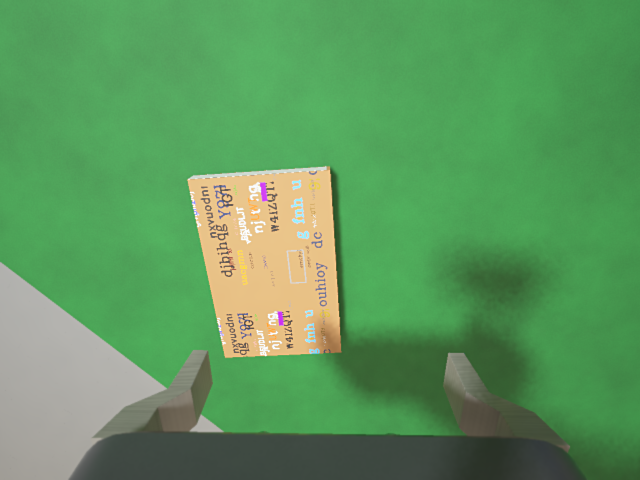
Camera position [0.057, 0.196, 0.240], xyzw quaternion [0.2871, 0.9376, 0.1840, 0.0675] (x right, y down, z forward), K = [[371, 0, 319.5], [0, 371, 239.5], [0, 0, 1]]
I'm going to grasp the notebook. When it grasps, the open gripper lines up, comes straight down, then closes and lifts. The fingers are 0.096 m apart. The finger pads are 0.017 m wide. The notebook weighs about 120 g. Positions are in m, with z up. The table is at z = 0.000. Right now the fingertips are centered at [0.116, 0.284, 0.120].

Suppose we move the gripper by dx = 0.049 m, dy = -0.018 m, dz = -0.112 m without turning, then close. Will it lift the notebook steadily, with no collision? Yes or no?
No

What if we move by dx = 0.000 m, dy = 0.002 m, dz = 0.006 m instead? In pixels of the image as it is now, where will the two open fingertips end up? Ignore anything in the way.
[209, 381] and [452, 383]

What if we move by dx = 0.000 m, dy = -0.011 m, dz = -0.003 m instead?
[194, 344] and [431, 346]

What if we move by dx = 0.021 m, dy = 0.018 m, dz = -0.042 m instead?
[225, 352] and [402, 353]

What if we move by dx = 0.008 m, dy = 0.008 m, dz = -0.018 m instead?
[221, 359] and [428, 362]
